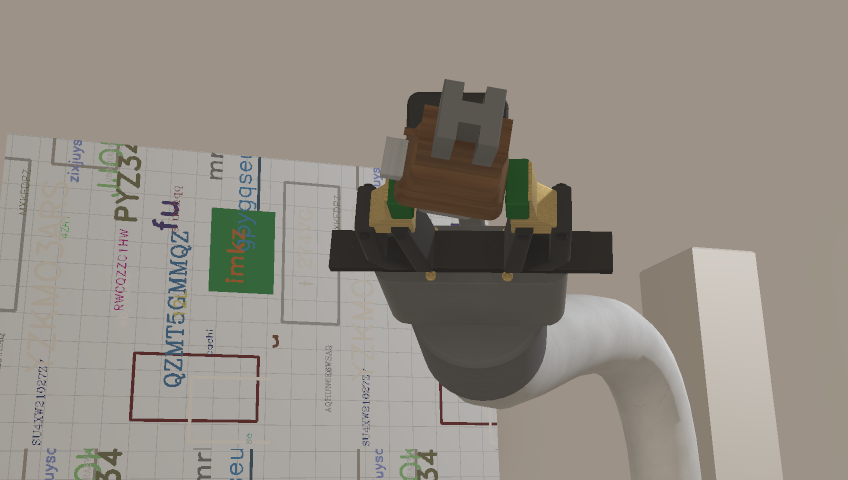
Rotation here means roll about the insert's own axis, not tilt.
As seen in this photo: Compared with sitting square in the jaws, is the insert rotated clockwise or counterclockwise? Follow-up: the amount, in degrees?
Clockwise, 7 degrees
